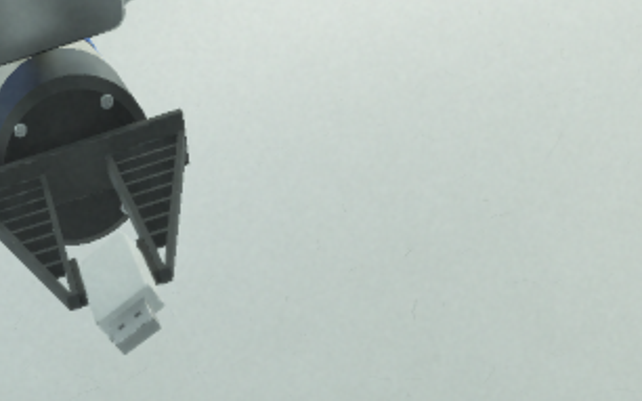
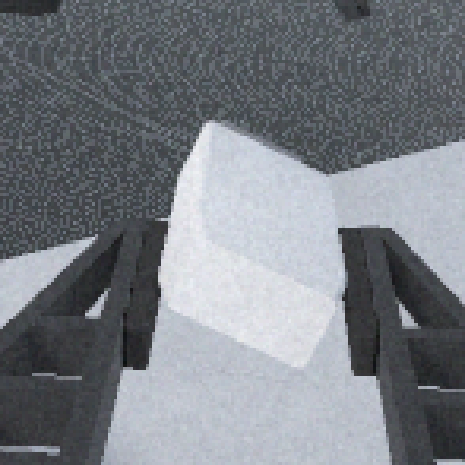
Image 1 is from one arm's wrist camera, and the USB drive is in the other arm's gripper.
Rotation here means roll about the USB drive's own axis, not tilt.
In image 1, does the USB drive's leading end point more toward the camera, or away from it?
toward

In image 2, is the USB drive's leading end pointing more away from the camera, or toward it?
away

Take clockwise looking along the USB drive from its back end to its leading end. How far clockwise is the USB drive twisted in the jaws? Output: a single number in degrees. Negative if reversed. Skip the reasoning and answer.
25
